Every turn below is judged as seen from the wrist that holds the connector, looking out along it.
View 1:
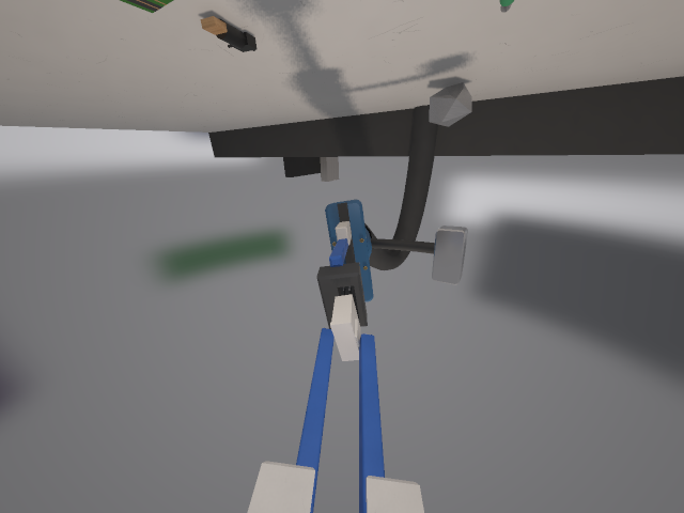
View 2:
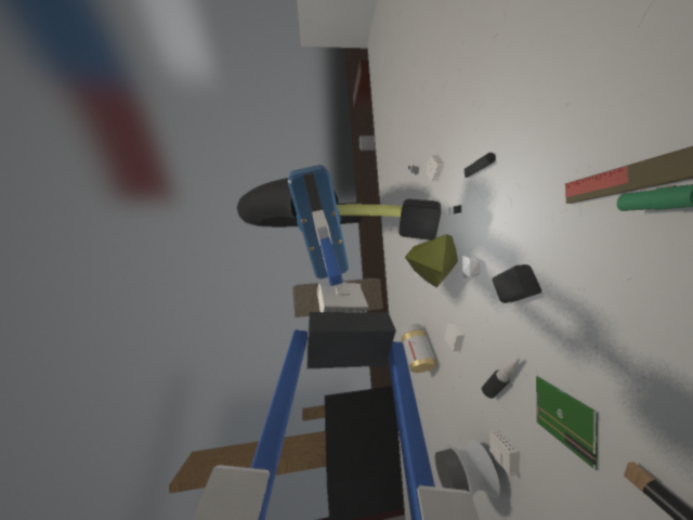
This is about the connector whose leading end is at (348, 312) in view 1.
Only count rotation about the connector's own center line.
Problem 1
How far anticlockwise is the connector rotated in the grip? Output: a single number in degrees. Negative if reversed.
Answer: 20

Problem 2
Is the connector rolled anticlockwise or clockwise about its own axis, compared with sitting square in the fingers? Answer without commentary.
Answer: Anticlockwise
